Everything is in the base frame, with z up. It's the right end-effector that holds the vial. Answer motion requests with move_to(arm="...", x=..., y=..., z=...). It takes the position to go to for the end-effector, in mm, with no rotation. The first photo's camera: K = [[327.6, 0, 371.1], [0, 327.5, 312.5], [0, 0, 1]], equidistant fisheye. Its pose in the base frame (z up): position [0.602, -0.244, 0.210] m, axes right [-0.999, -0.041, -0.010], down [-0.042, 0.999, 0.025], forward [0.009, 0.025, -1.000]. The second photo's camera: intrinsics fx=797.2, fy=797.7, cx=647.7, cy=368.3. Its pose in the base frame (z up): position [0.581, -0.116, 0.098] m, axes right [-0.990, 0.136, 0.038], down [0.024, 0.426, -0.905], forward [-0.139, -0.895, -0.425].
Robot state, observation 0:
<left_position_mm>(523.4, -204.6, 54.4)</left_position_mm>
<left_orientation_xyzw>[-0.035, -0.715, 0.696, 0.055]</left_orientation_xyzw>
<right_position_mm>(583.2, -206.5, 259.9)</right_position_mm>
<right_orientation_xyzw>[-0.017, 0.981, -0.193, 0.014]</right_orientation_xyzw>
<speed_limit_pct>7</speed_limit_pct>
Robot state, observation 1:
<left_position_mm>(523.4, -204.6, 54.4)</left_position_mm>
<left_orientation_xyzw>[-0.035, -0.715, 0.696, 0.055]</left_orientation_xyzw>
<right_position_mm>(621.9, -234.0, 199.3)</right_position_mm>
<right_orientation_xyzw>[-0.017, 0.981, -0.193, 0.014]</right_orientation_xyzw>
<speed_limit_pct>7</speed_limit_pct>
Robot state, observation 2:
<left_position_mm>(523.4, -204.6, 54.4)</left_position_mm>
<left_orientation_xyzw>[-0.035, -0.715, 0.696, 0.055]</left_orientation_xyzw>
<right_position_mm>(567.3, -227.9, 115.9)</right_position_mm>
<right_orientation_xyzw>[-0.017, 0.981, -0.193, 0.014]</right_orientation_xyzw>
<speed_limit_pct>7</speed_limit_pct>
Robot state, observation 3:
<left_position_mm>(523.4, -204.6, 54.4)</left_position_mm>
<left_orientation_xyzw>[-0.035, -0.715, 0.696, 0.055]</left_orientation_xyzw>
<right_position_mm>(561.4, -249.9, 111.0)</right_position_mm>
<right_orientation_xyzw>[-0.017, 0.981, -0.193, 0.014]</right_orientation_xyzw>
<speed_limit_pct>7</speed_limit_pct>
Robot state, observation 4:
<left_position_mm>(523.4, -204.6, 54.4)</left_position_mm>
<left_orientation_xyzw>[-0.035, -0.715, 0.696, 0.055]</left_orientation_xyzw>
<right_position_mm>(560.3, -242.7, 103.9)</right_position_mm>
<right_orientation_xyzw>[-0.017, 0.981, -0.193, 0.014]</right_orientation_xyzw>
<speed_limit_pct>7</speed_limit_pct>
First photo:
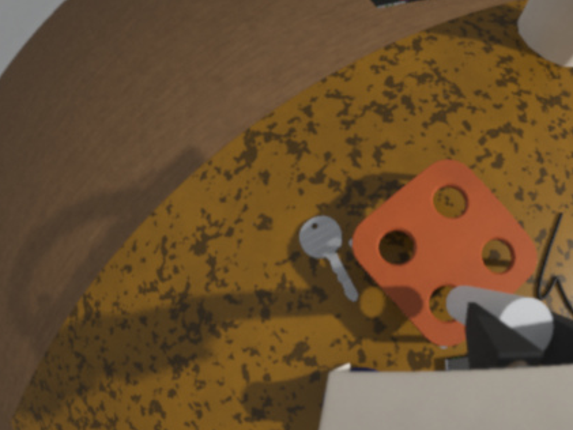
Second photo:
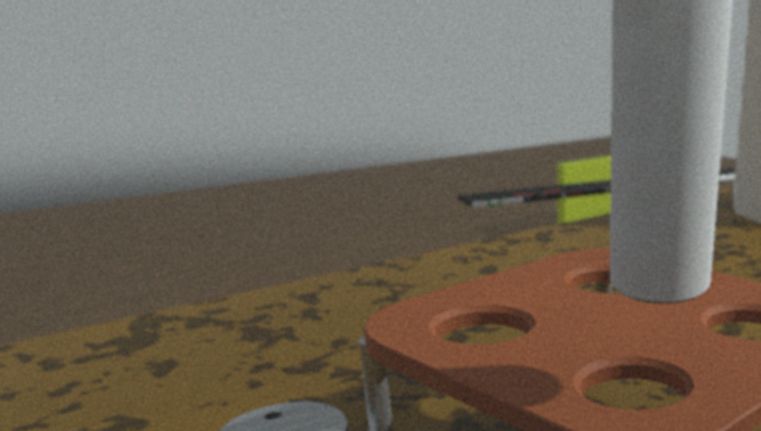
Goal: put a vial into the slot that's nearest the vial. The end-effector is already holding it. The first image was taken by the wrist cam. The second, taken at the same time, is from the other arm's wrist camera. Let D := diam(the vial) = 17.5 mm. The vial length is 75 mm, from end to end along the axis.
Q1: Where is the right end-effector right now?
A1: (560.3, -242.7, 103.9)
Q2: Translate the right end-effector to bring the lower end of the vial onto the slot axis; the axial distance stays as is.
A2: move_to(arm="right", x=564.4, y=-242.4, z=103.9)
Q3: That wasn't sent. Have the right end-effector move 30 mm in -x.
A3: move_to(arm="right", x=530.3, y=-242.7, z=103.9)
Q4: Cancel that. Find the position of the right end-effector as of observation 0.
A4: (583.2, -206.5, 259.9)
